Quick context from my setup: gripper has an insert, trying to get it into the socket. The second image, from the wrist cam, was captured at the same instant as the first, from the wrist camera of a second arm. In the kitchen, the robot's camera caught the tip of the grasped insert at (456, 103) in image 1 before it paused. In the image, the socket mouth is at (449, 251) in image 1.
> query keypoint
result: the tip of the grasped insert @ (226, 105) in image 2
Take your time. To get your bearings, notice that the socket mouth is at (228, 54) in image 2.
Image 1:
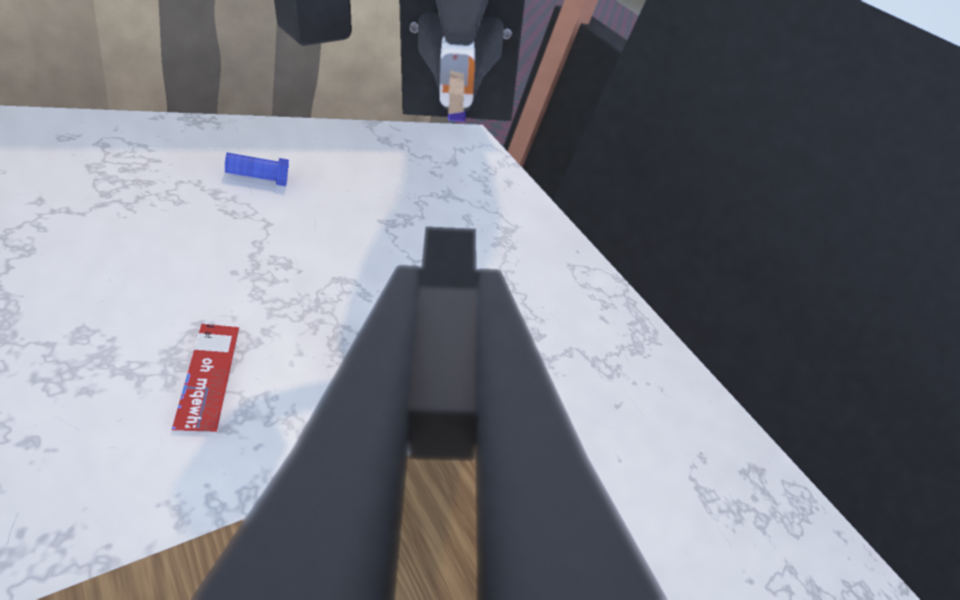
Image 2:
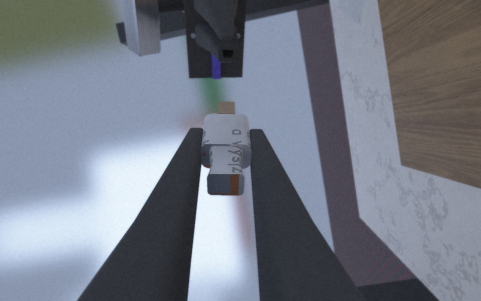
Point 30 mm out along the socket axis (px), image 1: (452, 174)
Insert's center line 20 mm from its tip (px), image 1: (457, 77)
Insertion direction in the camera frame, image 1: [0.02, 0.68, -0.73]
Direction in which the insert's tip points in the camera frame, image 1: [0.02, 0.68, -0.73]
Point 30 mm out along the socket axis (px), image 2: (227, 71)
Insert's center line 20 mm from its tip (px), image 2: (226, 130)
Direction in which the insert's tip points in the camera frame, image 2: [-0.03, -0.60, 0.80]
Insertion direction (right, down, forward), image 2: [-0.03, -0.60, 0.80]
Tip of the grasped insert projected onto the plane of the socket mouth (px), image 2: (227, 54)
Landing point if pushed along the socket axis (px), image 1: (450, 250)
